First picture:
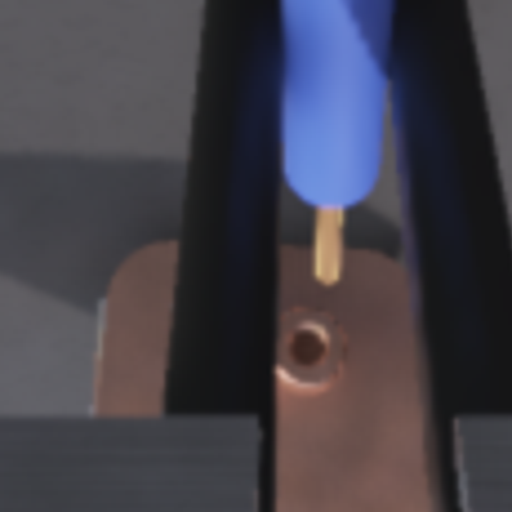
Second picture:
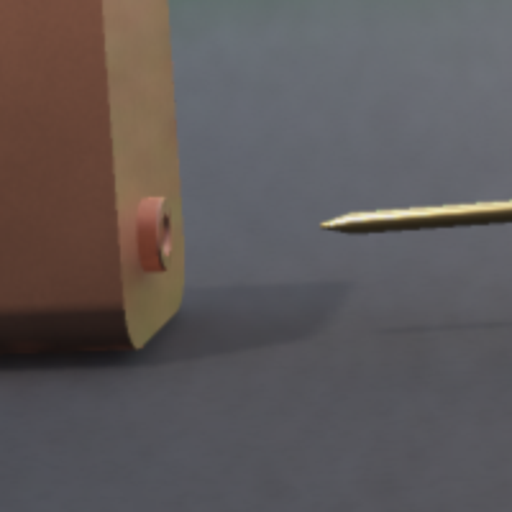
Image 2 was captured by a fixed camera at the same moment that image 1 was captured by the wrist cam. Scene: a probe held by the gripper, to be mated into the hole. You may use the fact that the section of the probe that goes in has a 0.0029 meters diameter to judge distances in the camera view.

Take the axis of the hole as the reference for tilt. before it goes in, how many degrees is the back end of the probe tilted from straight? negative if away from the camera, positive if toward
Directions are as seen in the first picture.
+2.2°
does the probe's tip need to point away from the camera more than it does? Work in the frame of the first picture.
no
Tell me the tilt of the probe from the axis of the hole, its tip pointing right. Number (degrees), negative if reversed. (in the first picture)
5.3
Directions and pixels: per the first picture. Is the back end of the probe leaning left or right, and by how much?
Left, 5.3°
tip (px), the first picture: [327, 283]
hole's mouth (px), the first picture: [308, 345]
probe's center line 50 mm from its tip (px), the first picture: [334, 97]
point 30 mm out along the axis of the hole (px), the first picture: [333, 256]
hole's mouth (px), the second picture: [166, 234]
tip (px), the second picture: [319, 226]
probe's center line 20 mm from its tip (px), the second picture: [469, 215]
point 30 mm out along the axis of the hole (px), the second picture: [383, 223]
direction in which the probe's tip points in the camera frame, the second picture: [-0.97, 0.05, 0.25]
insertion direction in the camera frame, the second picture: [-0.94, 0.02, 0.34]
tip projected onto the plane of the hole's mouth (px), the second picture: [166, 234]
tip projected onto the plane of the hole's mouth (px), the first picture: [309, 345]
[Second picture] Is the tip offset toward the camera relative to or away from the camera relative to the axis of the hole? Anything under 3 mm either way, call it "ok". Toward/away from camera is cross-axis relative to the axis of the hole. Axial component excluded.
ok
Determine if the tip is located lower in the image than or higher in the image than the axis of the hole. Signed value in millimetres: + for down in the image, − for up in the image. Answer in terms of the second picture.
0.0
